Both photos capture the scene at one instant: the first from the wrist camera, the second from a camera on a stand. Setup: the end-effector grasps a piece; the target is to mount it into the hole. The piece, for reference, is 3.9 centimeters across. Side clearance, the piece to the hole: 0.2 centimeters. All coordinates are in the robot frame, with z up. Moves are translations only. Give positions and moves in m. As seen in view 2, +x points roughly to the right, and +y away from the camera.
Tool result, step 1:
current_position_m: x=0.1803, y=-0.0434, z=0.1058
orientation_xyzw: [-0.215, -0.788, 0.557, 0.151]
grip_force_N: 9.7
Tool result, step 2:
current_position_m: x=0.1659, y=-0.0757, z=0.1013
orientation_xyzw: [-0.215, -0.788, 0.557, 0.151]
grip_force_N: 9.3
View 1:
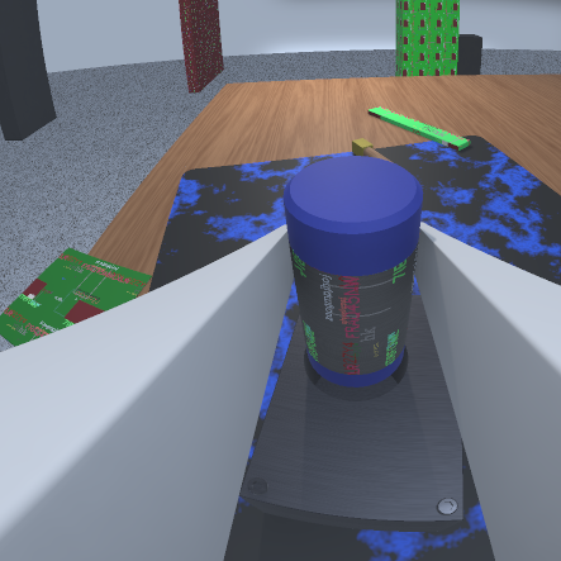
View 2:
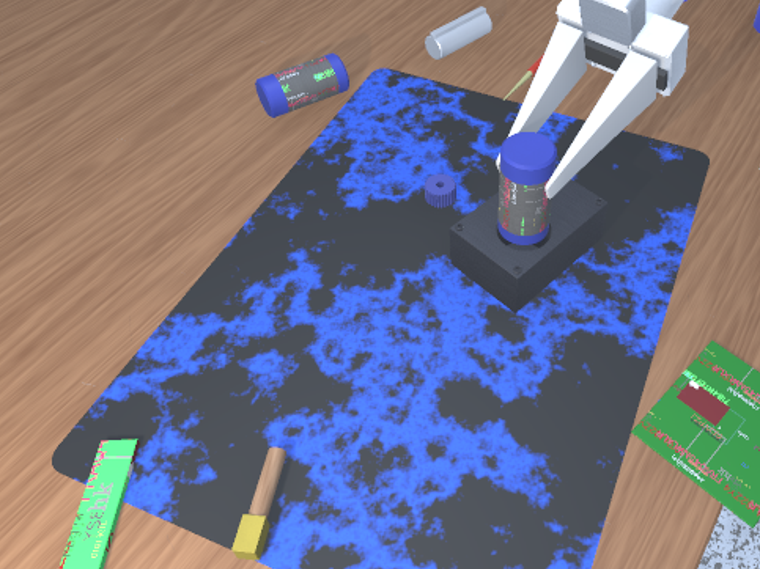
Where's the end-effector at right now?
x=0.1659, y=-0.0757, z=0.1013
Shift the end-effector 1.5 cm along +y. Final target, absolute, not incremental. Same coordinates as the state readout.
x=0.1659, y=-0.0607, z=0.1013
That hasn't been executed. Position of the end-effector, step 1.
x=0.1803, y=-0.0434, z=0.1058
